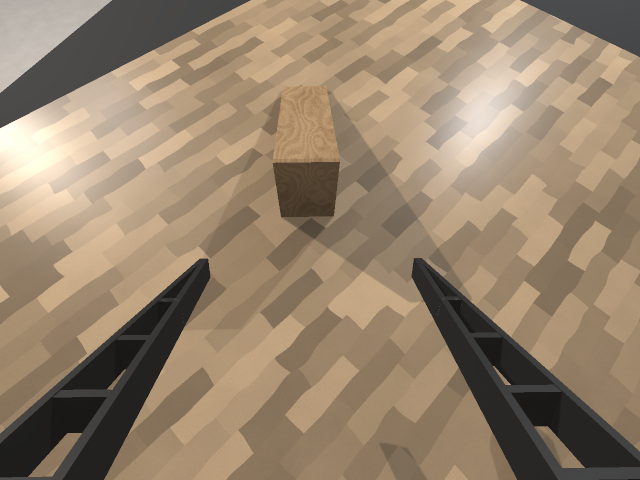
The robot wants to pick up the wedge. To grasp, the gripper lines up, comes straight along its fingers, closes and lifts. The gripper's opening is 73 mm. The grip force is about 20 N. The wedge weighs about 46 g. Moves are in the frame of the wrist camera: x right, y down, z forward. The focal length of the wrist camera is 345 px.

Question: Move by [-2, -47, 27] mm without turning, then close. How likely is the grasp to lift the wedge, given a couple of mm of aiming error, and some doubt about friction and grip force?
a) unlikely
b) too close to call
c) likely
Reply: a

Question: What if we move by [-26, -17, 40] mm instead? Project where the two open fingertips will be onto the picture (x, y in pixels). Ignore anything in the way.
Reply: [180, 225] and [334, 225]

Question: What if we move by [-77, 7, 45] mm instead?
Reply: [79, 275] and [230, 275]
